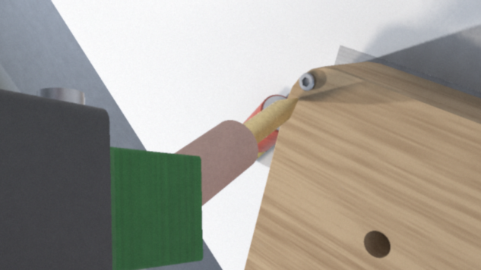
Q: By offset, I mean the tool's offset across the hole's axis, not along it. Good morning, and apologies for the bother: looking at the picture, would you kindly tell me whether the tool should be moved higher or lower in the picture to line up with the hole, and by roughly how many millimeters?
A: Lower, by 42.4 mm
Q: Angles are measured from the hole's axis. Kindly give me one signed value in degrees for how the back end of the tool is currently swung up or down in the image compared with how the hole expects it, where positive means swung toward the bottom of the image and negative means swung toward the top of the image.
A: +15°
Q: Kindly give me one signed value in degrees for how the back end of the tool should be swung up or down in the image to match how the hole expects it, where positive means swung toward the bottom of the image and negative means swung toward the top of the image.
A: -15°
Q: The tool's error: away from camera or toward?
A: Away from the camera.
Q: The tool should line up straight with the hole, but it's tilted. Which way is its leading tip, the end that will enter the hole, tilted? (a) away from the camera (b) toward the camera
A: a
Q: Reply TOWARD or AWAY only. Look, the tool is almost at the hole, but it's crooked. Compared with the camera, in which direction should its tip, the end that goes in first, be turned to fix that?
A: TOWARD
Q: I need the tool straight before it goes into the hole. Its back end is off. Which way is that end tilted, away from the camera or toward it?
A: Toward the camera.
